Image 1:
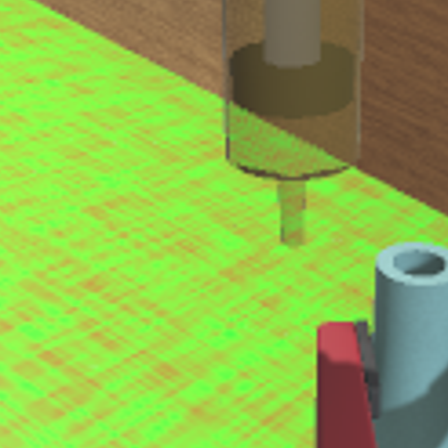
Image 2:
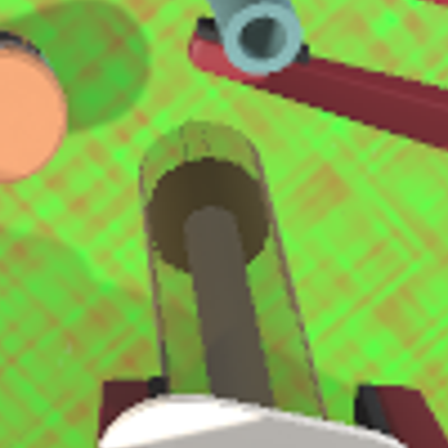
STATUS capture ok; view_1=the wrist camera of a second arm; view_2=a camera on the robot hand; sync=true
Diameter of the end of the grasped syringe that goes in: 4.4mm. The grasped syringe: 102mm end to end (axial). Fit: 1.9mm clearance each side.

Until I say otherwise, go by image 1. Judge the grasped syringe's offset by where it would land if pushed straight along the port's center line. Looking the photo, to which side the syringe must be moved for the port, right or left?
Right
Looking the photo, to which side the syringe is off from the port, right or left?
Left
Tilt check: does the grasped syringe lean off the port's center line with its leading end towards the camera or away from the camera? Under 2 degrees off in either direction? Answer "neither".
neither
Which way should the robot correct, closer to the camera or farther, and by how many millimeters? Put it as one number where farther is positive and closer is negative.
-4.2 mm
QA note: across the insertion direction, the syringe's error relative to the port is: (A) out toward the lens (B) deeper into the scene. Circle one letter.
B
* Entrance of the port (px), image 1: [419, 263]
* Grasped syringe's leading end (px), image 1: [292, 242]
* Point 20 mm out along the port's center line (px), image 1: [427, 143]
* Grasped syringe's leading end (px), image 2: [191, 128]
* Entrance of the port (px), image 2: [262, 38]
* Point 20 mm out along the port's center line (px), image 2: [283, 96]
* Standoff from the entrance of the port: 0.2 mm
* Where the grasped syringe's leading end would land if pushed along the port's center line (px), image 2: [191, 127]
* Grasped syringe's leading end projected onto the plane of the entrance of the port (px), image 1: [292, 243]
